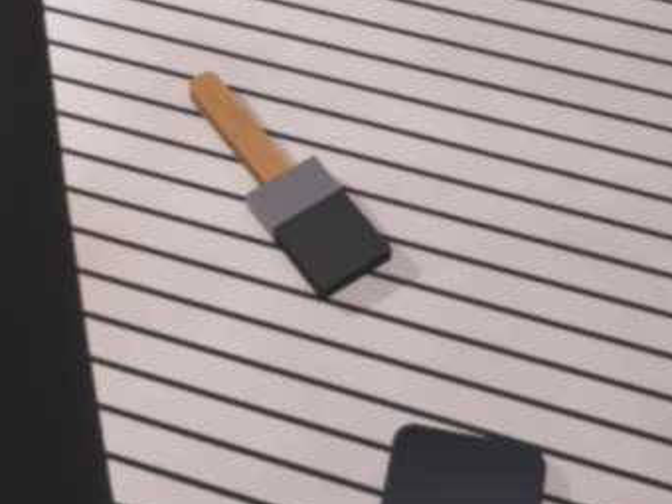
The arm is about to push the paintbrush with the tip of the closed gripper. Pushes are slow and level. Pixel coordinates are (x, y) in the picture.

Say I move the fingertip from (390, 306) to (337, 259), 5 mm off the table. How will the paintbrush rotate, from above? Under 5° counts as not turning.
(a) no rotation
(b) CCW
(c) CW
a
